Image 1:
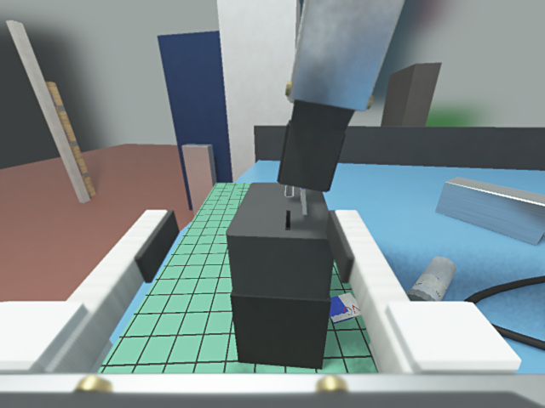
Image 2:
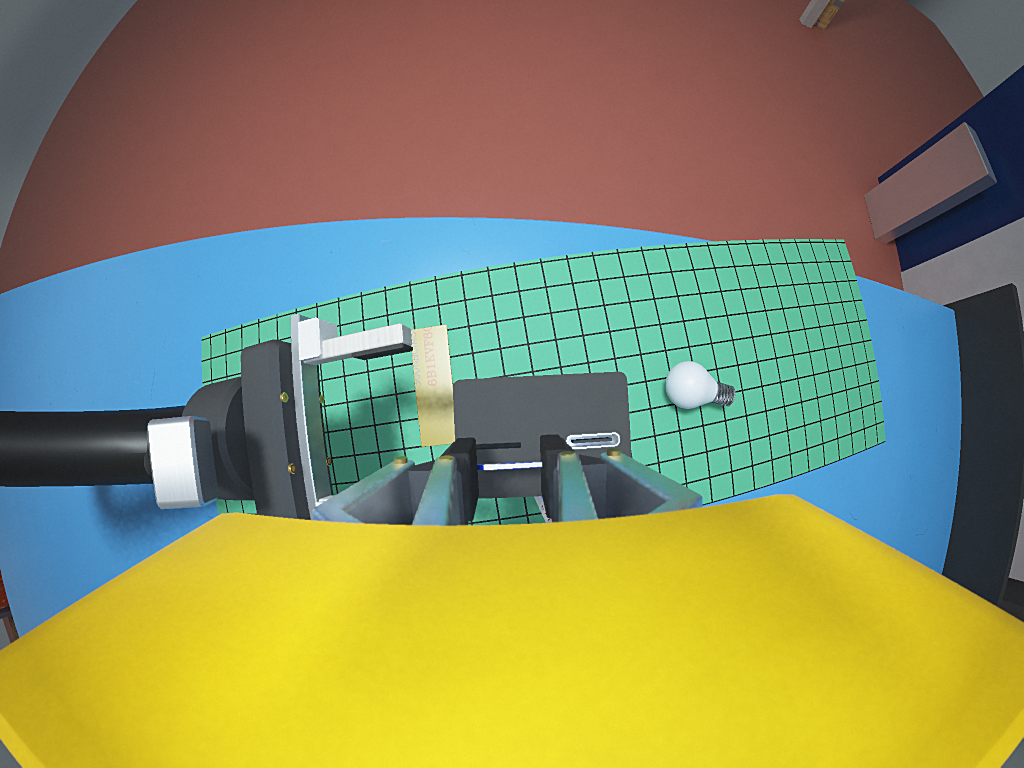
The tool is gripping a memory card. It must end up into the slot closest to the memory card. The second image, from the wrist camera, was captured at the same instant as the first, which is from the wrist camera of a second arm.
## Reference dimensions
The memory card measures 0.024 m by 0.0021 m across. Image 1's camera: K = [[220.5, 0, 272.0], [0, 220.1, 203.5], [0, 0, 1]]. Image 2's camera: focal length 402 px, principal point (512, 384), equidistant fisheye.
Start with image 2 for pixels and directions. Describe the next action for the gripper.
Swing the memory card's rear end 16 degrees left and 7 degrees down in the image, pivoting on its leading end. Move the memory card 8.9 mm up in the image. Then push it straight in.
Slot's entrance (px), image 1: (288, 219)
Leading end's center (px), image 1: (304, 211)
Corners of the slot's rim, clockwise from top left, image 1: (286, 210), (290, 210), (290, 230), (285, 230)
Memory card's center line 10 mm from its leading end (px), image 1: (302, 193)
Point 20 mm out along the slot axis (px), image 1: (288, 187)
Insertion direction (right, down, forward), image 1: [0.01, 0.91, 0.41]
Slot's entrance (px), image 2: (495, 446)
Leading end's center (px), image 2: (495, 466)
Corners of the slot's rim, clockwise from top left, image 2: (470, 444), (520, 442), (520, 447), (470, 449)
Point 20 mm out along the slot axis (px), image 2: (492, 449)
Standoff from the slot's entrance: 5.7 mm
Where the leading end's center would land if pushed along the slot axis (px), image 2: (496, 464)
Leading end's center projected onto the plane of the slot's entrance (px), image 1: (303, 219)
